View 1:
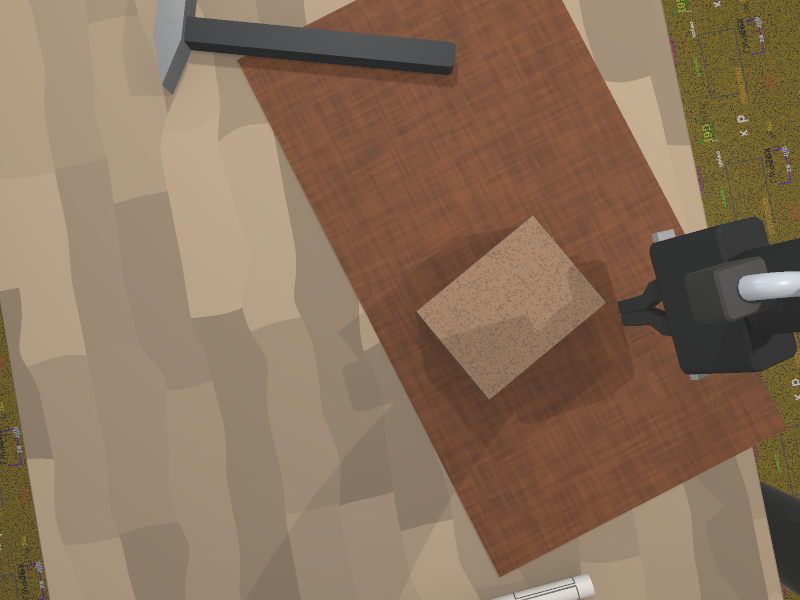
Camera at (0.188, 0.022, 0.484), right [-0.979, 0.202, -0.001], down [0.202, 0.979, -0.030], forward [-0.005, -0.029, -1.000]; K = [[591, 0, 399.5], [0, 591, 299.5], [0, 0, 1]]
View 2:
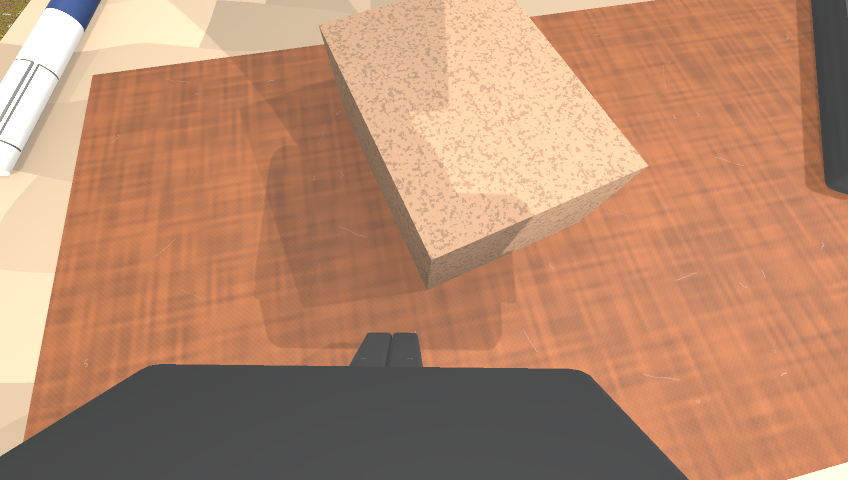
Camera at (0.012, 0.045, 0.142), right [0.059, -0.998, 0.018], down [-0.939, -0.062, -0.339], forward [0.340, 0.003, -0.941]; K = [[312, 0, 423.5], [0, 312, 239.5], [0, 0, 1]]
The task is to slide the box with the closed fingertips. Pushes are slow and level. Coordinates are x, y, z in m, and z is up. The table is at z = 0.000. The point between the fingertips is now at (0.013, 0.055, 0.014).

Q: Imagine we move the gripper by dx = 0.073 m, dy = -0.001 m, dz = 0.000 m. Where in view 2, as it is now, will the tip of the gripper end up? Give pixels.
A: (408, 183)

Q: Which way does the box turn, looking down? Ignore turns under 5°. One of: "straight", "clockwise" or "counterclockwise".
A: straight

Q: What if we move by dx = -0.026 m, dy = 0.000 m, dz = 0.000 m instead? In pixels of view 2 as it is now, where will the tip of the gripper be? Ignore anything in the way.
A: (385, 424)

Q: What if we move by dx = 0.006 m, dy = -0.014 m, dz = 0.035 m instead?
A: (434, 326)

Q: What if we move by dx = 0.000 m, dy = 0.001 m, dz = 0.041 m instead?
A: (376, 346)

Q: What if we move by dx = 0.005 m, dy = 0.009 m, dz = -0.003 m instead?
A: (371, 333)

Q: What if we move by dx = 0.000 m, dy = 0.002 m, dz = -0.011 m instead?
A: (390, 348)
